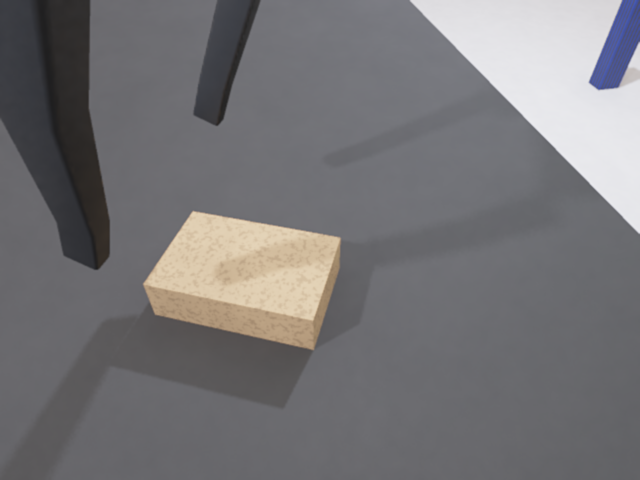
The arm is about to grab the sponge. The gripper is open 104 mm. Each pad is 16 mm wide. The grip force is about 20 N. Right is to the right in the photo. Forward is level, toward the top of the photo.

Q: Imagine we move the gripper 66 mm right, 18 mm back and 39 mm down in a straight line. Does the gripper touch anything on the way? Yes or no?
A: No
